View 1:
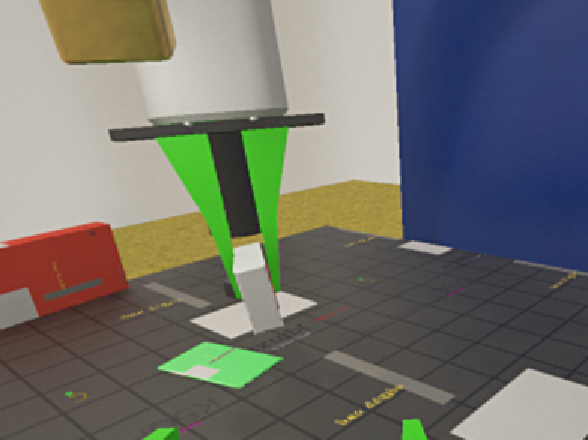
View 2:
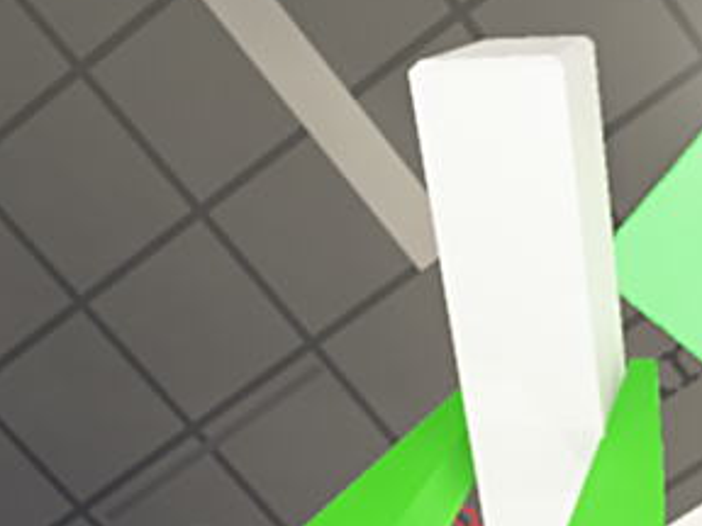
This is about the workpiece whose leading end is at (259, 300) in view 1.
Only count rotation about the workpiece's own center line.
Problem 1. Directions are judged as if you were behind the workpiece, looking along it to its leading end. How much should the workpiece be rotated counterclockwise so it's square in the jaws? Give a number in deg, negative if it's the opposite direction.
6

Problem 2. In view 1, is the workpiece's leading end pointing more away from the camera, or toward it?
Toward

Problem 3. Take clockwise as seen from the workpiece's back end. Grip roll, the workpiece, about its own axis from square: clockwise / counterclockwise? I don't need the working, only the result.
Clockwise
